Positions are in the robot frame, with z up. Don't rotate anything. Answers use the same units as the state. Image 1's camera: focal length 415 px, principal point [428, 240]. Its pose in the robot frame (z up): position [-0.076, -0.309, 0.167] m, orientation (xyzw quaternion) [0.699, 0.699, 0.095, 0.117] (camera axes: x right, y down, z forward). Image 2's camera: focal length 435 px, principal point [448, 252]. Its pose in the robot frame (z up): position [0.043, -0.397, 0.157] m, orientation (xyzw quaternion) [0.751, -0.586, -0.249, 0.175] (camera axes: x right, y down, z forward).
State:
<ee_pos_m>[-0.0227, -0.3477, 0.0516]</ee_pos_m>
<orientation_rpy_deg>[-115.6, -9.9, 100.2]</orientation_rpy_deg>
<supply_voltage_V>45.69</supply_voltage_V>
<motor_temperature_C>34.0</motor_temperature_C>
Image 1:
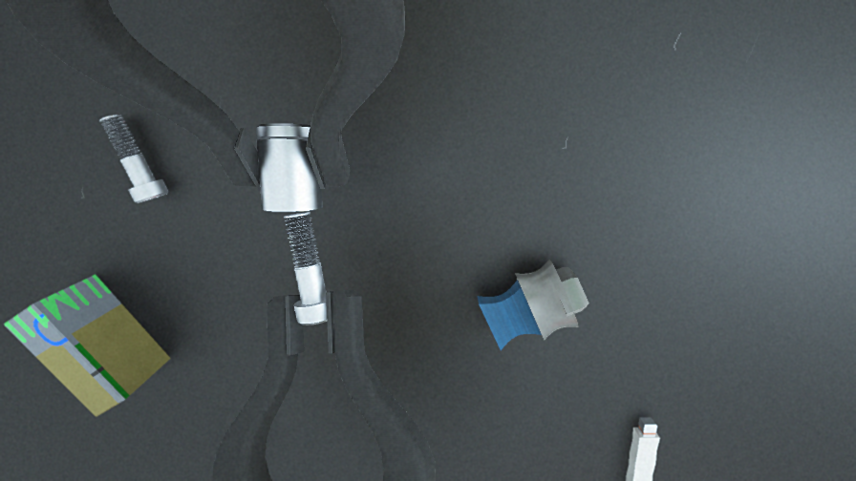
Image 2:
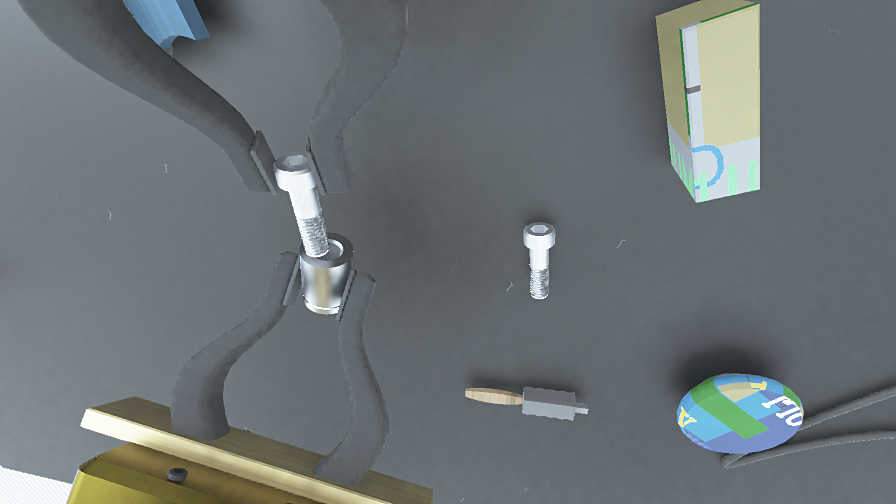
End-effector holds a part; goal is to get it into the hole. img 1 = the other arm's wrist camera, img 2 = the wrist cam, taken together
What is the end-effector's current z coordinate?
0.0516 m

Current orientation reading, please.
[-115.6, -9.9, 100.2]

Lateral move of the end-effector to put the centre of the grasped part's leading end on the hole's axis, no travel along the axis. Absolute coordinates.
[-0.0224, -0.3498, 0.0492]

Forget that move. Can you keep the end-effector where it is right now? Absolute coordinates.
[-0.0227, -0.3477, 0.0516]
